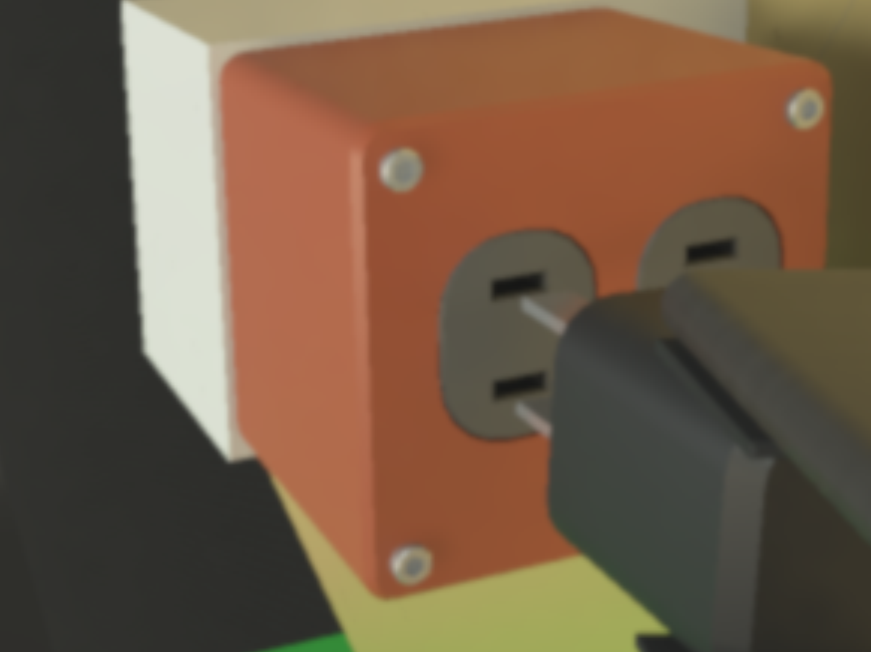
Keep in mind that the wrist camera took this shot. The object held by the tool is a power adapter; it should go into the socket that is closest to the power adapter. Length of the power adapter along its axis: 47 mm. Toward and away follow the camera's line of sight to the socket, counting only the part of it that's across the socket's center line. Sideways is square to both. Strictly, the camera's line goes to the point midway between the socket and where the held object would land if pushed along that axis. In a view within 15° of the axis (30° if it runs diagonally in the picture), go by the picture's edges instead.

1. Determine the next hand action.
Turn the power adapter 4 degrees counterclockwise, as seen from its tail end. Then guide it straight in.
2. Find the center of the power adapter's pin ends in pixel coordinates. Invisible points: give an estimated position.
(542, 351)
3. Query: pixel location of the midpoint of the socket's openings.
(520, 336)
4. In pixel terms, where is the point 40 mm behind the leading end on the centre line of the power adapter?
(778, 513)
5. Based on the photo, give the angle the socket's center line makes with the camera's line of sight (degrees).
37 degrees
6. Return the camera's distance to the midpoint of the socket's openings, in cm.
18.4 cm
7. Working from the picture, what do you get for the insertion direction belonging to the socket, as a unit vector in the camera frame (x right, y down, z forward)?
[-0.29, -0.19, 0.94]
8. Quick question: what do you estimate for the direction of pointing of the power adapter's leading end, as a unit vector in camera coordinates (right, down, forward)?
[-0.29, -0.19, 0.94]
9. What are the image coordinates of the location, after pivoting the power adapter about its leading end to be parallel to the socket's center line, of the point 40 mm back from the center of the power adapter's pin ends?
(778, 513)
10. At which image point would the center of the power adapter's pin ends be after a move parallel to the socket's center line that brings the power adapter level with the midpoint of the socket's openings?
(521, 336)
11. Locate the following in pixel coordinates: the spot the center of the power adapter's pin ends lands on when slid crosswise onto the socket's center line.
(541, 350)
